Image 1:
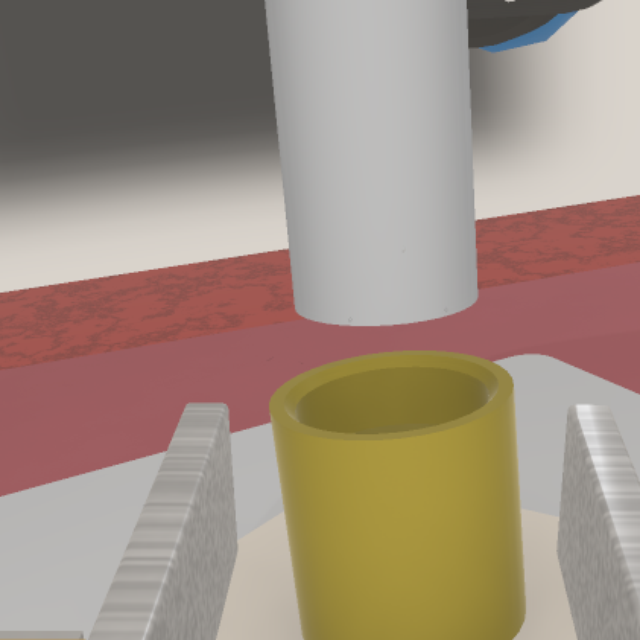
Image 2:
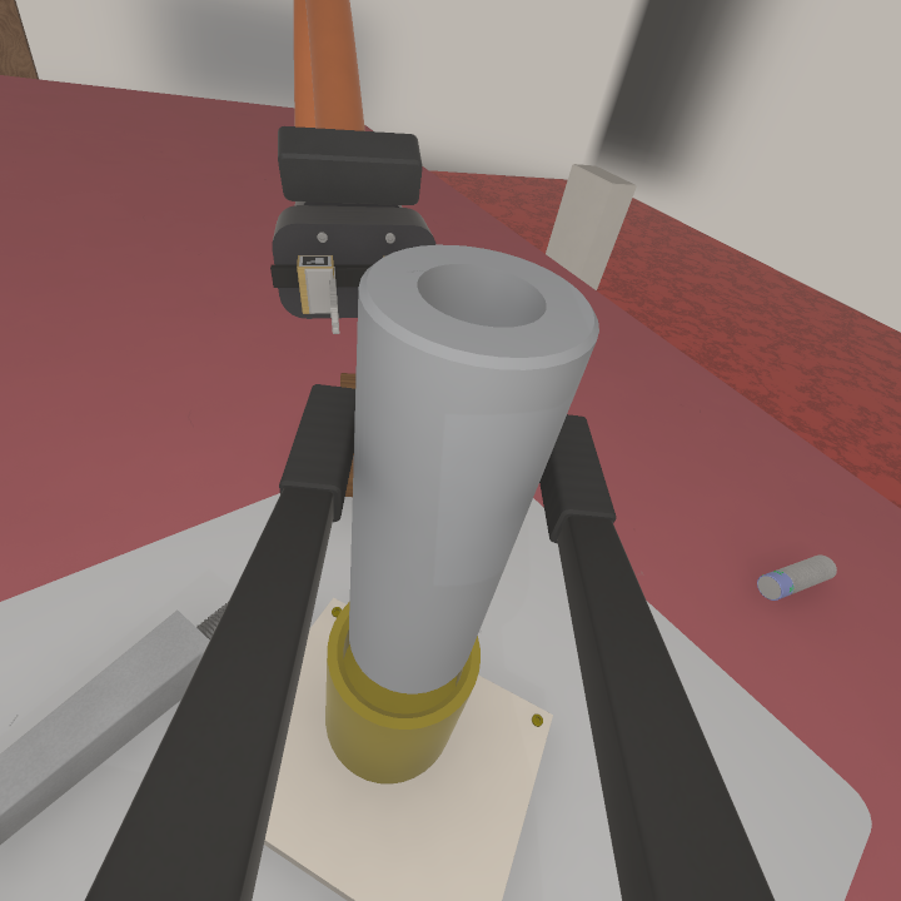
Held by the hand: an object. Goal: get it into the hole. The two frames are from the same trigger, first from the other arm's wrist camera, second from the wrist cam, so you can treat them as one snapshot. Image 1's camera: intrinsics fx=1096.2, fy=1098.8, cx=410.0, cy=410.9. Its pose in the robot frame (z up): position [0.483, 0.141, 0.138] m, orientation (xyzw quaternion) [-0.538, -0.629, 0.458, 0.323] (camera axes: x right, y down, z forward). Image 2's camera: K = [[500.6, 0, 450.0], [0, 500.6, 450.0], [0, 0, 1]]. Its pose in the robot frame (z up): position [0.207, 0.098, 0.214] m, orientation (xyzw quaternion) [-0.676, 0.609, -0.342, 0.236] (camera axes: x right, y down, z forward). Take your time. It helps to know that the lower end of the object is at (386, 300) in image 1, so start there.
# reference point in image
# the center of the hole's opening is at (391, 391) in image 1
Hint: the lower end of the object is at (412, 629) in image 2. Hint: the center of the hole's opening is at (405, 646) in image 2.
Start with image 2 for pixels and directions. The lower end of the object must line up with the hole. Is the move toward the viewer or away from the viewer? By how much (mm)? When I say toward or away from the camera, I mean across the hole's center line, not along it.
away, 4 mm
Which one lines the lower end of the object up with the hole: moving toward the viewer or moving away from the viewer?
away
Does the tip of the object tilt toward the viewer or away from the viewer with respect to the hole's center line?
away
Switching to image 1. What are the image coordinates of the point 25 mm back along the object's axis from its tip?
(377, 171)
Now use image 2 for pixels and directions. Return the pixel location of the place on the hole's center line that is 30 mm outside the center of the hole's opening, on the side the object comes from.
(418, 595)
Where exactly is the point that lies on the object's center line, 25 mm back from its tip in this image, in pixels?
(421, 583)
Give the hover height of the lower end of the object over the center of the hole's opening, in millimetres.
18 mm
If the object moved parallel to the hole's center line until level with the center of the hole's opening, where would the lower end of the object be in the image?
(405, 657)
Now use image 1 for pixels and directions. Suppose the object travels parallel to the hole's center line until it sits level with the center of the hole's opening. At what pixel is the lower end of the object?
(394, 384)
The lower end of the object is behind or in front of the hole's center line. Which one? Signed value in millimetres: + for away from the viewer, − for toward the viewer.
3
